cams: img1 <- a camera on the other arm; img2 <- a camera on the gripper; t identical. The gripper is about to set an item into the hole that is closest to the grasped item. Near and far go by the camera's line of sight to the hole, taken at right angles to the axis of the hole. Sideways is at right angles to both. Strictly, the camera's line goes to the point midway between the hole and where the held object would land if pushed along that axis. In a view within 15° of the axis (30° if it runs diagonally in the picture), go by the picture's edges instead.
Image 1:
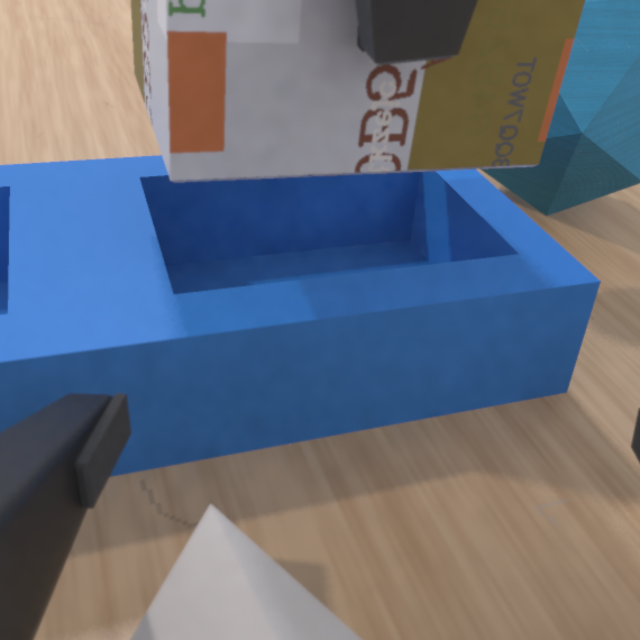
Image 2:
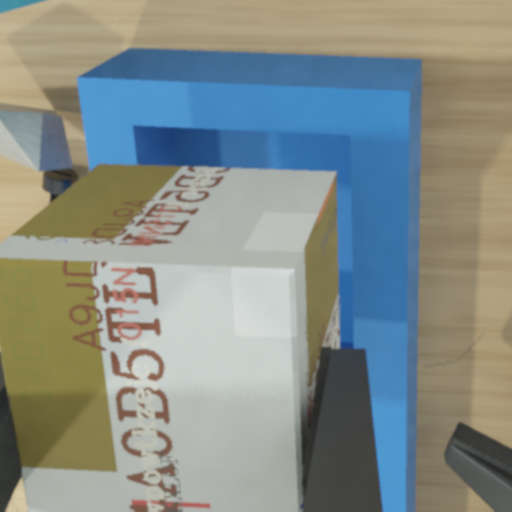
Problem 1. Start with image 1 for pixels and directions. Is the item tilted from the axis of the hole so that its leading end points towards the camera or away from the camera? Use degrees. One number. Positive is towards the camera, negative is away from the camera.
-2

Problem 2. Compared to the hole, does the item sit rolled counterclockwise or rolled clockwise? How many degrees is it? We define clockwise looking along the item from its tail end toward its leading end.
0 degrees

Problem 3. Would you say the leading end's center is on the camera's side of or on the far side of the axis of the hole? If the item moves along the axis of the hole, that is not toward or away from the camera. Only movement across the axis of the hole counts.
Camera's side

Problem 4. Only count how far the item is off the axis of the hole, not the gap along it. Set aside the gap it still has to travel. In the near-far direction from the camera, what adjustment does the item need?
Move it farther from the camera.

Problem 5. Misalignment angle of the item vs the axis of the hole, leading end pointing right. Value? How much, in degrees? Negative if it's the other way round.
-2

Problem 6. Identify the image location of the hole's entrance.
(320, 213)

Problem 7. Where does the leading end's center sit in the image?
(327, 120)

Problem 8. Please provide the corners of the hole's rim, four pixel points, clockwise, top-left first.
(139, 177), (421, 157), (519, 254), (173, 294)

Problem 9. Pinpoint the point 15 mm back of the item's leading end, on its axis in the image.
(336, 30)

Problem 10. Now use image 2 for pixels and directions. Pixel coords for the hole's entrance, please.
(249, 267)

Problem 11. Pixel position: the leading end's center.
(228, 314)

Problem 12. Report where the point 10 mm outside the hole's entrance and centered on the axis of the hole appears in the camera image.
(235, 291)

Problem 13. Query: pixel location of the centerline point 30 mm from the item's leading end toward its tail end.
(176, 412)

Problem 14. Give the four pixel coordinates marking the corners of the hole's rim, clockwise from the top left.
(132, 125), (350, 135), (354, 395), (162, 382)

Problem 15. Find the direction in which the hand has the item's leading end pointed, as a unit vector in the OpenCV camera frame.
[0.05, -0.34, 0.94]

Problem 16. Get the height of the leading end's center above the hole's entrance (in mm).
18 mm

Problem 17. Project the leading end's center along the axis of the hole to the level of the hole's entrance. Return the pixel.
(255, 268)

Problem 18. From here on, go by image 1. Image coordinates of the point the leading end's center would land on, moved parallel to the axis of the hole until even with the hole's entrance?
(321, 216)
